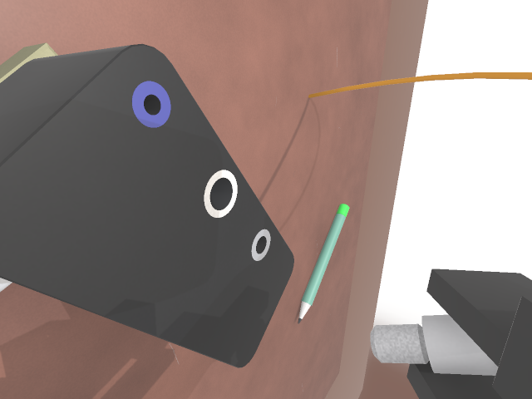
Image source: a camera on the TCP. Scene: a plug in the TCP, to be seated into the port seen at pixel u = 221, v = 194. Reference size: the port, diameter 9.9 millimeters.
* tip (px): (373, 343)
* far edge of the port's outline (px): (231, 199)
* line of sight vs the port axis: 49°
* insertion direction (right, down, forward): [-0.82, -0.19, 0.53]
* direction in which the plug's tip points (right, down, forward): [-0.85, 0.23, 0.47]
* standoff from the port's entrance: 46 mm
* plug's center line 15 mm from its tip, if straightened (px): (432, 369)
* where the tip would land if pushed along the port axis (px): (246, 287)

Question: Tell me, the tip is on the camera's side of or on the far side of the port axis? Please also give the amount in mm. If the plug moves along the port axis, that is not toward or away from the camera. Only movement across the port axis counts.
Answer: 31 mm to the far side

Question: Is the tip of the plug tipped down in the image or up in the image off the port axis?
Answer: down

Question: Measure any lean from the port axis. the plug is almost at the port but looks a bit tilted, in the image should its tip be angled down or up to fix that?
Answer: its tip should be angled up.

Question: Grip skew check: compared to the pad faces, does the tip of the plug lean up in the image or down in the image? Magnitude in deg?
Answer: 23° down
